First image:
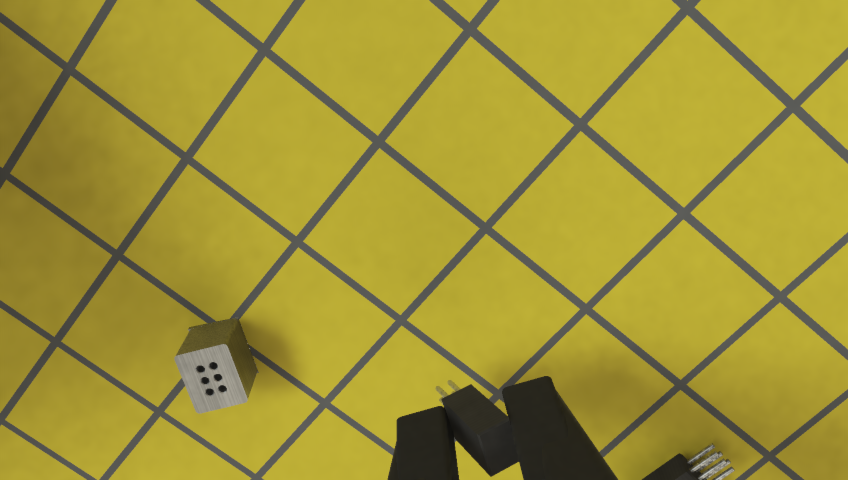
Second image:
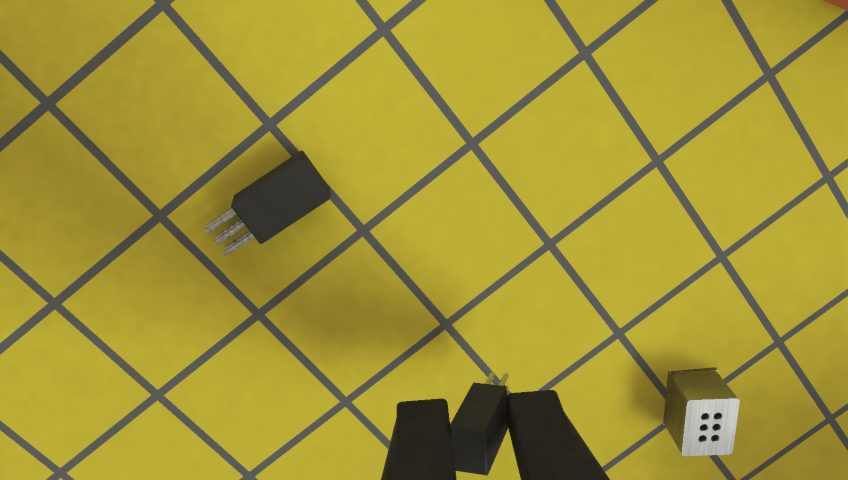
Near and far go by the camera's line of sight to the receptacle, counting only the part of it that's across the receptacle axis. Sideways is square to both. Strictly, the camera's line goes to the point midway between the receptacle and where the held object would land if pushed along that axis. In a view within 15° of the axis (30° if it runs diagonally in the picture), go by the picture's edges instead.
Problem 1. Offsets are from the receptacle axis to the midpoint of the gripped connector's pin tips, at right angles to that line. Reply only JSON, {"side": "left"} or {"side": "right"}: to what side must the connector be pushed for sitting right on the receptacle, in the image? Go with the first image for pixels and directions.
{"side": "left"}

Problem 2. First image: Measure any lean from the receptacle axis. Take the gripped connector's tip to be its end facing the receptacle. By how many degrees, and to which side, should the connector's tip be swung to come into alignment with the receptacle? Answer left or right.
19 degrees, right

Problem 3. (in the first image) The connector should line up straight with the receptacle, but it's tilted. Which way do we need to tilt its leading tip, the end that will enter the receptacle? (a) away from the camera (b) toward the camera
b
